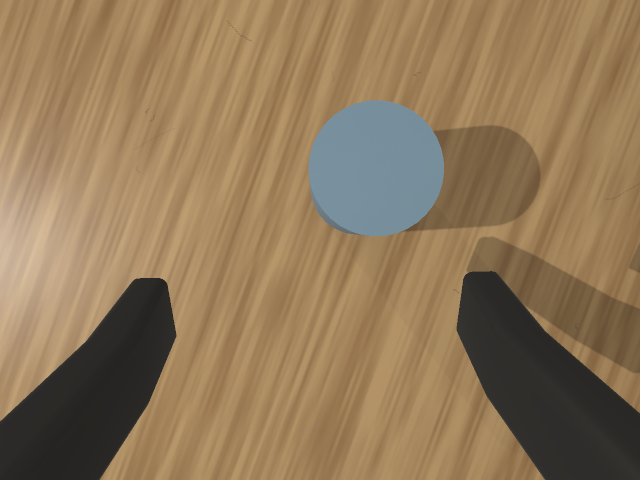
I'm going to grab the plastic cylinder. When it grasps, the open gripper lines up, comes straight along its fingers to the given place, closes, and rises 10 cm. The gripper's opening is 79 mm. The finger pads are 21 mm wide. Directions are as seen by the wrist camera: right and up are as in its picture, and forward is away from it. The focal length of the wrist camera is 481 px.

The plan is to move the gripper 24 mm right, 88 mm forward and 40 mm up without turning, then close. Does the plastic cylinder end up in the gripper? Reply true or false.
true

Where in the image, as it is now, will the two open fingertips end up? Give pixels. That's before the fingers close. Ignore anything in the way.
(284, 194) and (456, 190)
